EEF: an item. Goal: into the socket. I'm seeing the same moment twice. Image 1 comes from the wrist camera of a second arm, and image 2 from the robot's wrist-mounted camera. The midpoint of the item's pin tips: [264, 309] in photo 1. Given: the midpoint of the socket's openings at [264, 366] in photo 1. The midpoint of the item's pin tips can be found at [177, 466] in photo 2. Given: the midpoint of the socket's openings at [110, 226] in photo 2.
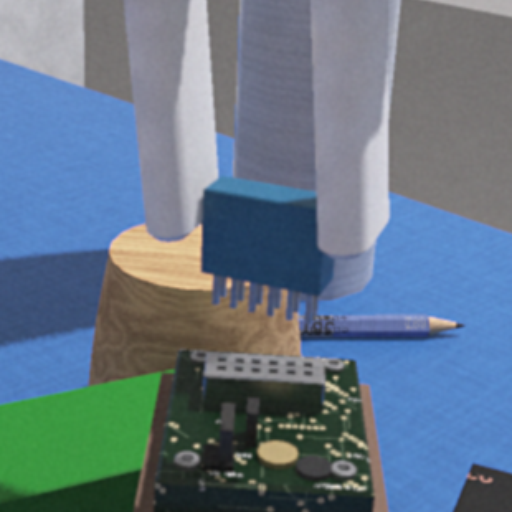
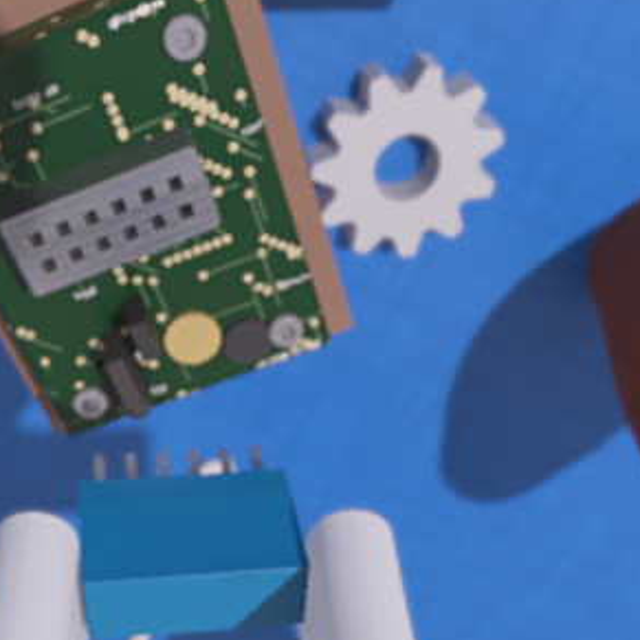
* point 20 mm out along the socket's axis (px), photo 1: [270, 276]
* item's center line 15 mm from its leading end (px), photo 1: [269, 231]
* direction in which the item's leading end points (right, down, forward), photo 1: [-0.04, 0.92, 0.40]
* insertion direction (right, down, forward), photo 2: [-0.10, -0.68, 0.73]
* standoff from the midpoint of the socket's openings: 2.22 cm
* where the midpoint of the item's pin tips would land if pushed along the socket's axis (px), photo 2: [161, 361]
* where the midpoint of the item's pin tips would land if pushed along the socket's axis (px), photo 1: [257, 416]

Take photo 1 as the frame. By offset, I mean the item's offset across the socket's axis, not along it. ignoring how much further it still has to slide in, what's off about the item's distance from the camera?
it's too close

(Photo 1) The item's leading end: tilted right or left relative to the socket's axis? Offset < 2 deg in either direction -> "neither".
neither

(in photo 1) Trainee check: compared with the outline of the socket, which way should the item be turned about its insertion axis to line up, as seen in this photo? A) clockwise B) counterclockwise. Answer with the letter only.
B

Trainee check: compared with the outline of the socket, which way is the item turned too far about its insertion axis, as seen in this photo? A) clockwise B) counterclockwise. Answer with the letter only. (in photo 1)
A
